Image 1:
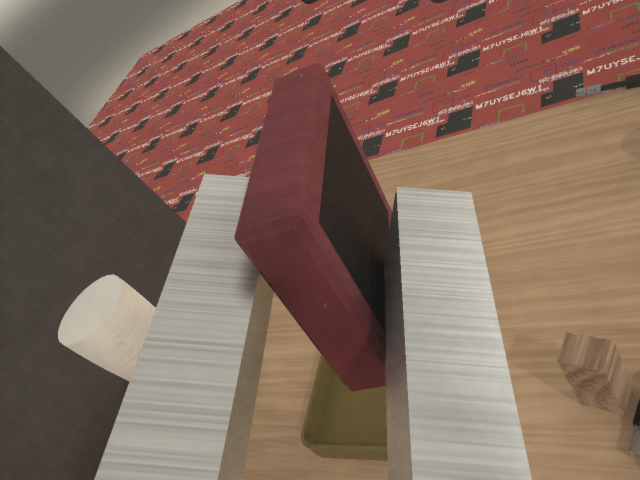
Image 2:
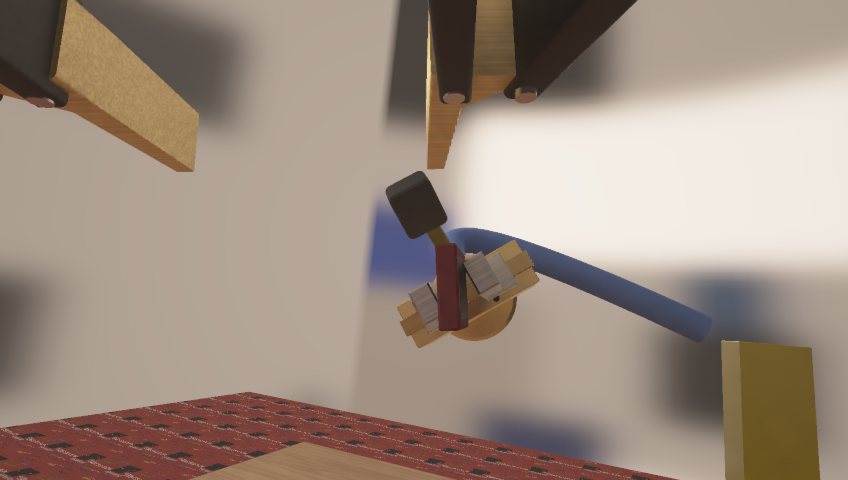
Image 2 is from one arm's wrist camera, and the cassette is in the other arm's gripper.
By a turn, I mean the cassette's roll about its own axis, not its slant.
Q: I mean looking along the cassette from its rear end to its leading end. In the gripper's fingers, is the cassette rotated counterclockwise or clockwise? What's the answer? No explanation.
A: Counterclockwise
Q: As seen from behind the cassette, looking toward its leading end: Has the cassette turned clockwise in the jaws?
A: No
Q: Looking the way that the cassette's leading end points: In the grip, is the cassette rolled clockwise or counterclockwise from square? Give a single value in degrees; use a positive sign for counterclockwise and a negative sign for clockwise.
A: 26
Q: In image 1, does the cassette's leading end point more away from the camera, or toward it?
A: Away
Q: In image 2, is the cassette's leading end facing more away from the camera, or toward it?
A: Toward
